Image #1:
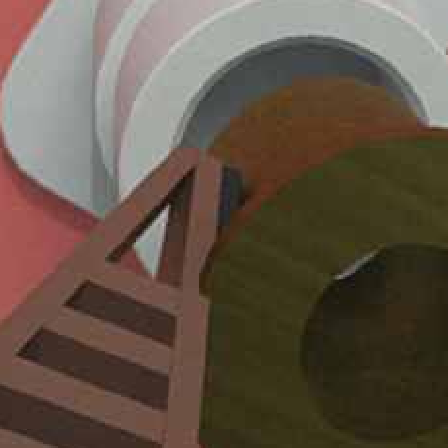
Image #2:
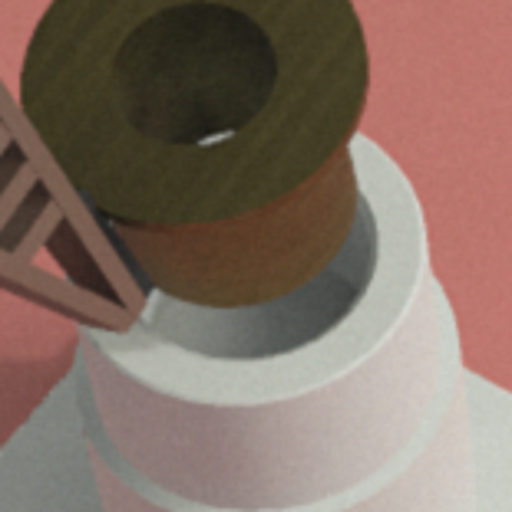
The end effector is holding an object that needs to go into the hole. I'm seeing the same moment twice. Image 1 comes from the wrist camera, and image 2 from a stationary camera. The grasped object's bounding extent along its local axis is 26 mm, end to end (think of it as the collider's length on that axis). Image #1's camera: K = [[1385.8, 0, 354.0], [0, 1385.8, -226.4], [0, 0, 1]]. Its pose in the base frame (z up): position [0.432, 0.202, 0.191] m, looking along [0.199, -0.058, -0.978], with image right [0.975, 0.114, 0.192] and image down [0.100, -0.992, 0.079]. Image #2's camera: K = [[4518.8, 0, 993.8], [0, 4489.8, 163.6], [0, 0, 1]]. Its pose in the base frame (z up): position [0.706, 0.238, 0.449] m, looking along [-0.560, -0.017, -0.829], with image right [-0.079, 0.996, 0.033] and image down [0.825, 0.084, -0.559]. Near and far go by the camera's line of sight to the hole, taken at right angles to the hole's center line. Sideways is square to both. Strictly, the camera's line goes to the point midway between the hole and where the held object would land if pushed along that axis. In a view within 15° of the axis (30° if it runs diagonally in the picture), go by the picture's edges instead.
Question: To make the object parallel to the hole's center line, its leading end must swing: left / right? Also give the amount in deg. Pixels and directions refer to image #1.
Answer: Right, 3 degrees
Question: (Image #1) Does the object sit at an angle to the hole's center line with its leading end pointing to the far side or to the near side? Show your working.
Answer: If it were straight, the object would be seen about 24° from end-on
It's seen about 28° from end-on
Its rear end leans 28 - 24 = 4° to the far side, so its leading end points to the near side
So: Near side
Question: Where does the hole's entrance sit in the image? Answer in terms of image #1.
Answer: (303, 168)
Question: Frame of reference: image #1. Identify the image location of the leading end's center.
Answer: (318, 203)
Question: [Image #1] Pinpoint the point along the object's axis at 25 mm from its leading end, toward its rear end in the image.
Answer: (398, 339)
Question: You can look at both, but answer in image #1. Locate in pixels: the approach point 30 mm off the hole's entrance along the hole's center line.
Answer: (361, 302)
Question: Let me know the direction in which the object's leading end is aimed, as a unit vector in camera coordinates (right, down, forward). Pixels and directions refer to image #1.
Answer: [-0.27, -0.13, 0.95]
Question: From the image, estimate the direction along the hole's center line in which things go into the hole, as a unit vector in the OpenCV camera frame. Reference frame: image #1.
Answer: [-0.19, -0.08, 0.98]
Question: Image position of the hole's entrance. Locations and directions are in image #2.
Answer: (245, 250)
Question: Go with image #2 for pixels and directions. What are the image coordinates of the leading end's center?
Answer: (235, 200)
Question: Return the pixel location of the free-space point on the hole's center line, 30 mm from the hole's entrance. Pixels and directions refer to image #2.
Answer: (213, 84)
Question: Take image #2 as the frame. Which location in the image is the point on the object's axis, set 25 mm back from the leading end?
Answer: (194, 76)
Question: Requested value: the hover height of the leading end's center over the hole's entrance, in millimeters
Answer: 9.3 mm
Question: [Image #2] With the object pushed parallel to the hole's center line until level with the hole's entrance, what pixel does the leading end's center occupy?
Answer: (245, 250)
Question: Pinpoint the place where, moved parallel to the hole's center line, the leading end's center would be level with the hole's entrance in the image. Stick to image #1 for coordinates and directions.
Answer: (303, 168)
